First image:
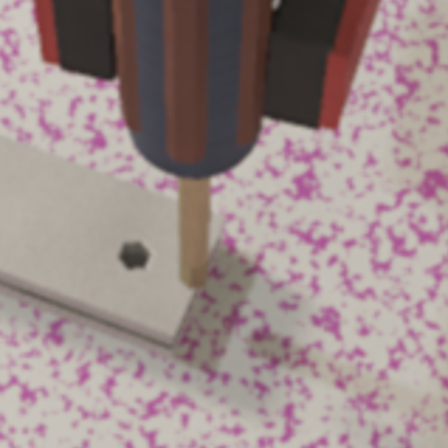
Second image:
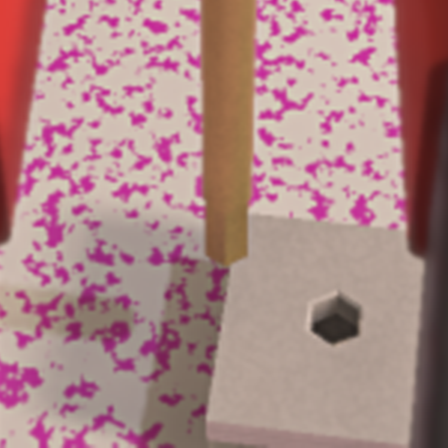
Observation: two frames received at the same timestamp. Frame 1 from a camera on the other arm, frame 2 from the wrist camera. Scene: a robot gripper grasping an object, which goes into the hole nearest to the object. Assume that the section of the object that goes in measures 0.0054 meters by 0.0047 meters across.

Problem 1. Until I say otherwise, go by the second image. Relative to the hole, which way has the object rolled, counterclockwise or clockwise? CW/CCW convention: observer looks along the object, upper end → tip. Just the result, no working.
Counterclockwise

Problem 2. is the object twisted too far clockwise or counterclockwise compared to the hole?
counterclockwise

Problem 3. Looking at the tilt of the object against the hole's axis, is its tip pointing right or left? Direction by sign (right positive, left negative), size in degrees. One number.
-2

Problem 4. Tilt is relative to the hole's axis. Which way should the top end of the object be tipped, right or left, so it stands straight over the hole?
It should be tipped left.

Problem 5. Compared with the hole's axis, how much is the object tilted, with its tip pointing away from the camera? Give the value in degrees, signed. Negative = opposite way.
-2

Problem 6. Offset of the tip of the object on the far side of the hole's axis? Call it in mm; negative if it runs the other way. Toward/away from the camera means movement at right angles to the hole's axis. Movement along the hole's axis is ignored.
4.8

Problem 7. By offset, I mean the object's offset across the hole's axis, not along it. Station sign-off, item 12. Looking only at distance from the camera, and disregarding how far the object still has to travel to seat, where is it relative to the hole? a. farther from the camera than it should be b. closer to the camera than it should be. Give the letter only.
a
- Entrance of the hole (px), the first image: (135, 255)
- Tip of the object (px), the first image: (193, 277)
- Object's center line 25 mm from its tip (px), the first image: (194, 213)
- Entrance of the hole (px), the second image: (334, 318)
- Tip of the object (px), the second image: (226, 247)
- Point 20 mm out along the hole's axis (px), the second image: (336, 213)
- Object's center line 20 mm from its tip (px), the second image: (227, 132)
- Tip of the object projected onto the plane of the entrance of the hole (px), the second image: (228, 280)
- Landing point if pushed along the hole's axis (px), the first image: (192, 293)

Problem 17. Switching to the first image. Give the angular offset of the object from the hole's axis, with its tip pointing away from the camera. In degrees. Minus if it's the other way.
1
